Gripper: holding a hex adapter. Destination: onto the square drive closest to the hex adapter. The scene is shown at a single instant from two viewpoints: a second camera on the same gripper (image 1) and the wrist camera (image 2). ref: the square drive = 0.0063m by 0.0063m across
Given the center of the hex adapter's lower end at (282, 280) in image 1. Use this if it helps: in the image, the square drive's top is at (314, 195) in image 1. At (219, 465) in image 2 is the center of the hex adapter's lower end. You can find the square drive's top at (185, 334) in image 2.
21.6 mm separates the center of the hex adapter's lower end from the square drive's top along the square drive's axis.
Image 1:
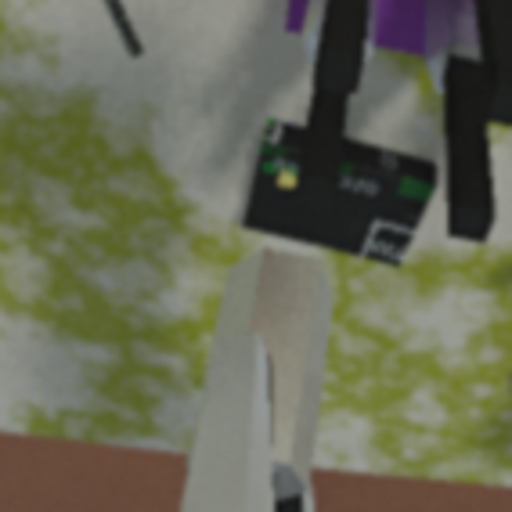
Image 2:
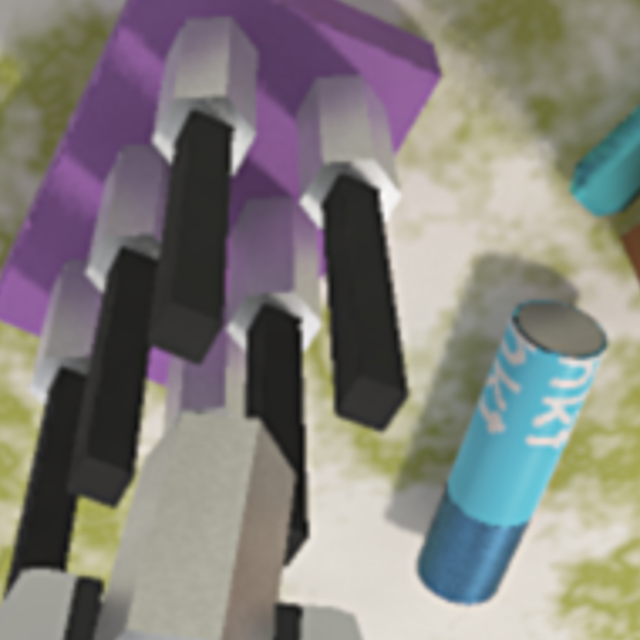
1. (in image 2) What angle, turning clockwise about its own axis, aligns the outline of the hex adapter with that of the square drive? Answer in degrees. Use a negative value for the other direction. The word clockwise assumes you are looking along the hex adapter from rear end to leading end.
-6.6

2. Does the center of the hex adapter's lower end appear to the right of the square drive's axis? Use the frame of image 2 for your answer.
yes

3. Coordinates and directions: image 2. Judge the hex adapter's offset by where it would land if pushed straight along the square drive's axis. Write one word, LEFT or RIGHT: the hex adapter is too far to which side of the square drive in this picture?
RIGHT
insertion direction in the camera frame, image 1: [0.15, -0.81, 0.57]
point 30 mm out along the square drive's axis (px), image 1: (290, 351)
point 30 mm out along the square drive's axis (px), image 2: (167, 533)
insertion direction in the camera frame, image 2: [-0.01, -0.39, 0.92]
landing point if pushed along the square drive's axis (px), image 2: (225, 329)
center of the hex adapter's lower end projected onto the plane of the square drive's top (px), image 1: (301, 174)
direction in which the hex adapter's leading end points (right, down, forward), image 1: [0.15, -0.87, 0.47]
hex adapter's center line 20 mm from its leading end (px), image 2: (187, 618)

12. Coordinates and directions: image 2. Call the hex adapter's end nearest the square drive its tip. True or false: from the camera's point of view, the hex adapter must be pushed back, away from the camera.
True

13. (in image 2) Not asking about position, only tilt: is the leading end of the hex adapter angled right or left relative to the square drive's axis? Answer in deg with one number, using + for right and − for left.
5.8

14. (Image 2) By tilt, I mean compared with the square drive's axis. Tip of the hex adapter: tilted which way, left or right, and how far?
5.8° to the right
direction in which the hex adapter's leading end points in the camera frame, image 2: [0.09, -0.35, 0.93]
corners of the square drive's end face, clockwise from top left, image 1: (296, 175), (338, 183), (332, 214), (291, 207)
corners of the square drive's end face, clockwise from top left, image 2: (169, 301), (225, 323), (200, 366), (146, 344)

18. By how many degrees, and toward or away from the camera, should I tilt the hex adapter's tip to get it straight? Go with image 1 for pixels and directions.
6.2 degrees, away from the camera.

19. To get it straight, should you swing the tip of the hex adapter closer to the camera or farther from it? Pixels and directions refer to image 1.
farther
